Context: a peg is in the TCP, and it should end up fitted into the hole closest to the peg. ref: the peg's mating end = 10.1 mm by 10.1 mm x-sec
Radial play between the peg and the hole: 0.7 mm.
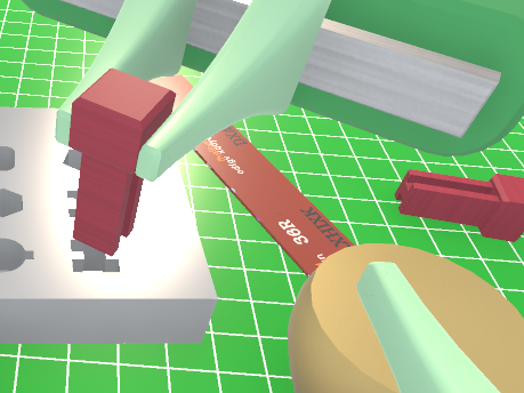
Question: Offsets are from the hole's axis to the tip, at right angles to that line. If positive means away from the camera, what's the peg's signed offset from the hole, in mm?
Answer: -5.3 mm
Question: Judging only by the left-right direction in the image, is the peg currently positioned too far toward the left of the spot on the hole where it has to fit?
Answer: No
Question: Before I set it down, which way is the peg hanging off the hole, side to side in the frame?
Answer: Right
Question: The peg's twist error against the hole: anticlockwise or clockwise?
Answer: The twist error is clockwise.
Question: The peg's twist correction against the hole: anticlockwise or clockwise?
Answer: The twist correction is anticlockwise.
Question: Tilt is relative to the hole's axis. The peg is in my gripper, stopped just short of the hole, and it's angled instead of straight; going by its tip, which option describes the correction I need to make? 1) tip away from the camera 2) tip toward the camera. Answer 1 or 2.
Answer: 2
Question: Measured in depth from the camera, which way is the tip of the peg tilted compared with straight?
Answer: Away from the camera
